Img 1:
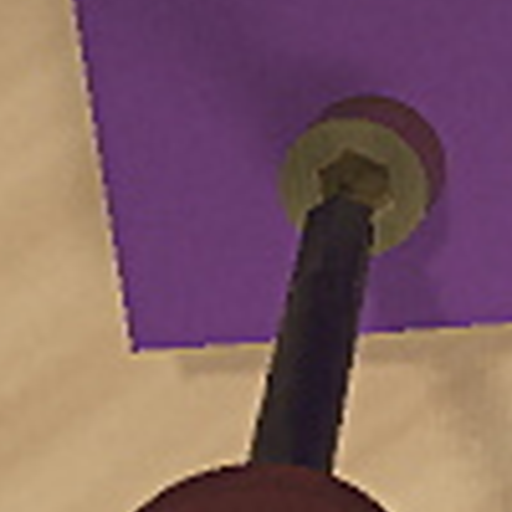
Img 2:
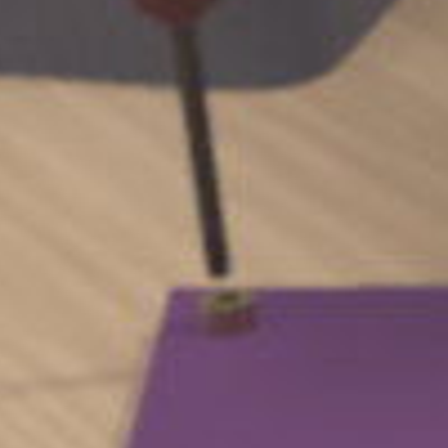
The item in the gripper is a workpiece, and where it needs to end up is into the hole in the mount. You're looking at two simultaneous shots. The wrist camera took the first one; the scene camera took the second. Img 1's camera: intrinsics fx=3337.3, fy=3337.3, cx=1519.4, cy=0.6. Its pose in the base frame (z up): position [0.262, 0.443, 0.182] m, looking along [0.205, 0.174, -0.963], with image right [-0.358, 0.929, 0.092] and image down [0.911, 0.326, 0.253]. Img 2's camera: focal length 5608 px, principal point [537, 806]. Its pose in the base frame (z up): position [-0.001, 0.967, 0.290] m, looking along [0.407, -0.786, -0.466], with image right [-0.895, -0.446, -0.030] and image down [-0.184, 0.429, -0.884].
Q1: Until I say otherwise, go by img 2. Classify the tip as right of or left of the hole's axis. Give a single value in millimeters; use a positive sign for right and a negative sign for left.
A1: -0.8
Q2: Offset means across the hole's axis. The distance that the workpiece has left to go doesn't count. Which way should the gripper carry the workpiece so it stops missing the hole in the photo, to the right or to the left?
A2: It should carry it to the right.
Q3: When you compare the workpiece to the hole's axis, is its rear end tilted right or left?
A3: Left
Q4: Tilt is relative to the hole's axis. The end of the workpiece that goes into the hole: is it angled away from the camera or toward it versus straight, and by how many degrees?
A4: Away from the camera, 9°
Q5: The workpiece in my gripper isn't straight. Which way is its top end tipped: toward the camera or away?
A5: Toward the camera.
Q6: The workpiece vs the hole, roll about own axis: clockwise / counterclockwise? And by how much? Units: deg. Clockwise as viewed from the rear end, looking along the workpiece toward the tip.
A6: Clockwise, 3 deg
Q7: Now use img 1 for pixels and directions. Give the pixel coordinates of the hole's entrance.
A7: [353, 188]
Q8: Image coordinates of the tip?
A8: [341, 223]
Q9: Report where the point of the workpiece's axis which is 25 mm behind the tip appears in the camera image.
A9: [294, 448]
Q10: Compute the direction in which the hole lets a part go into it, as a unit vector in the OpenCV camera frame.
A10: [-0.09, -0.25, 0.96]
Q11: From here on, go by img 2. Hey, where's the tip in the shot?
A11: [219, 275]
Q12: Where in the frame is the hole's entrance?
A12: [227, 297]
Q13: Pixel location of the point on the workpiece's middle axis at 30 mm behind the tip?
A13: [187, 58]
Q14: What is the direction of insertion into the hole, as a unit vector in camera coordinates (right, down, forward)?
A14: [0.03, 0.88, 0.47]
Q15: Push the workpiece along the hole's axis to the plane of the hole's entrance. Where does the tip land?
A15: [220, 297]
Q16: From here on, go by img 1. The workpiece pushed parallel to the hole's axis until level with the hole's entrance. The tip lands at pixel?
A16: [356, 203]
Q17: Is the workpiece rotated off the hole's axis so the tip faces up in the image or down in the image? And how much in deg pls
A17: Up, 3 deg
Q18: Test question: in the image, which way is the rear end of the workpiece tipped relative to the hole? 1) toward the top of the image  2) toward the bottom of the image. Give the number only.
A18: 2
